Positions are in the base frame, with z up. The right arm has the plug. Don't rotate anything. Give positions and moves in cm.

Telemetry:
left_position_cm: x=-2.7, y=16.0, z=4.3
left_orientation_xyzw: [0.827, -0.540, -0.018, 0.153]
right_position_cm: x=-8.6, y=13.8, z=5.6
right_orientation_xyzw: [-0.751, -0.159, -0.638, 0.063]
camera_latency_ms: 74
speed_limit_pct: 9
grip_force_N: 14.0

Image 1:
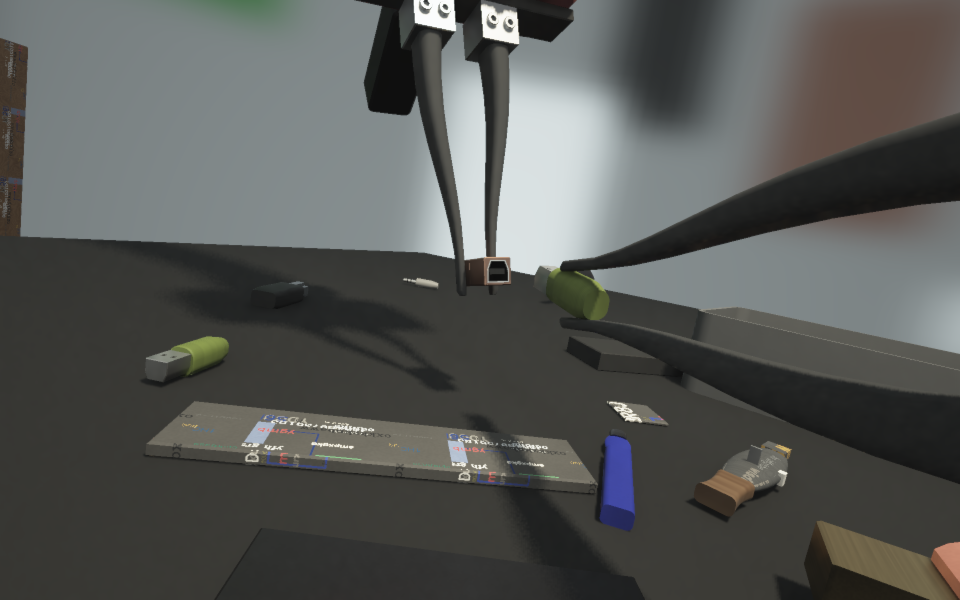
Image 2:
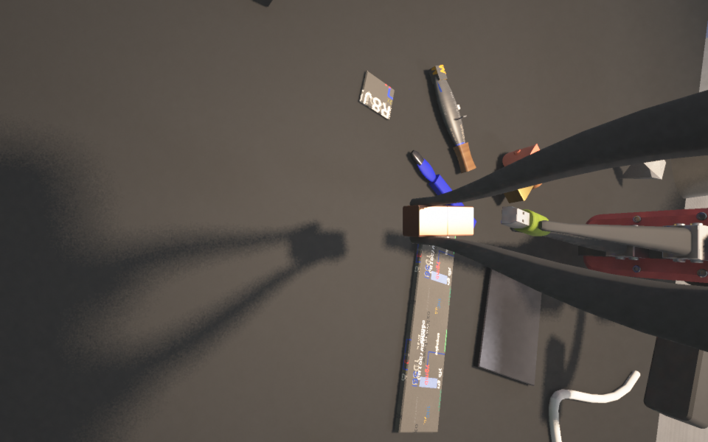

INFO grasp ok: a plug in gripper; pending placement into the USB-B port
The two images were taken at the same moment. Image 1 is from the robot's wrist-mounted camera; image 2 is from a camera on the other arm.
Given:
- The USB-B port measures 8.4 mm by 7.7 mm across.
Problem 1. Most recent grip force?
14.0 N

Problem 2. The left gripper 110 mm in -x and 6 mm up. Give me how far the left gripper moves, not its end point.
x=-11.0, y=0.0, z=0.6
